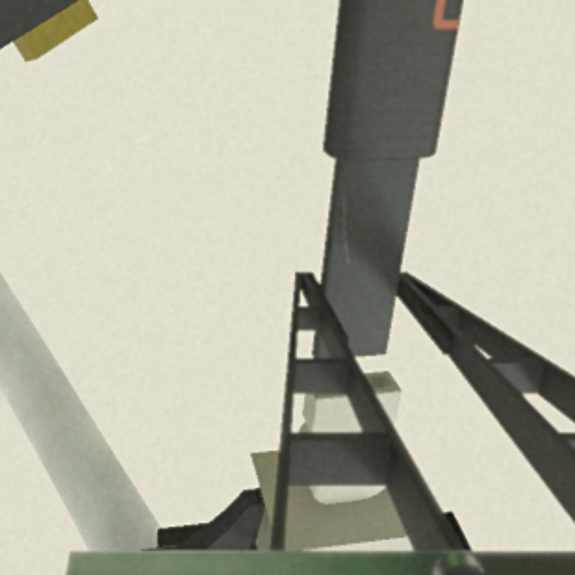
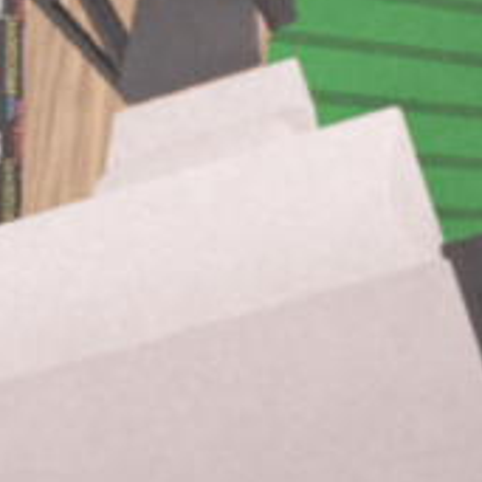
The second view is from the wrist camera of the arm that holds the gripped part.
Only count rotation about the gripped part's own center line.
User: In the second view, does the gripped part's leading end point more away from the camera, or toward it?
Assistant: Away
